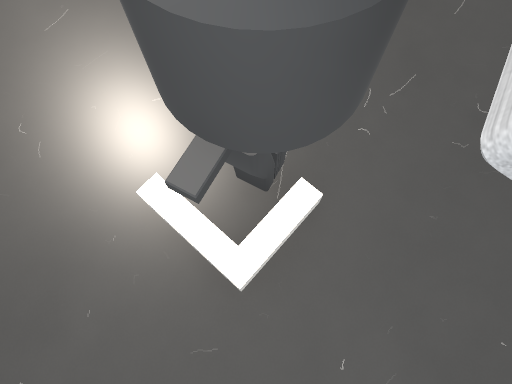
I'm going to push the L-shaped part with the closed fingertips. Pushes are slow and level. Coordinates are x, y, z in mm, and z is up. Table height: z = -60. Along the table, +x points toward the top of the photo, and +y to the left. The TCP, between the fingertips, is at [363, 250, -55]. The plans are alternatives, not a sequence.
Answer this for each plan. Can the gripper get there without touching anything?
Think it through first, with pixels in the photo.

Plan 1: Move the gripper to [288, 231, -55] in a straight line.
Path of the gripper's tip: [260, 168] to [301, 317]
Height above the table: 5 mm to 5 mm
After 12 mm, a finger hits the L-shaped part at [272, 201].
Answer: No.

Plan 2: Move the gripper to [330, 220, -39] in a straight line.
Path of the gripper's tip: [260, 168] to [326, 219]
Height above the table: 5 mm to 21 mm
After 10 mm, a finger hits the L-shaped part at [281, 188].
Answer: No.

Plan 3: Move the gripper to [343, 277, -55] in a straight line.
Path of the gripper's tip: [260, 168] to [208, 203]
Height above the table: 5 mm to 5 mm
After 28 mm, a finger hits the L-shaped part at [189, 203].
Answer: No.
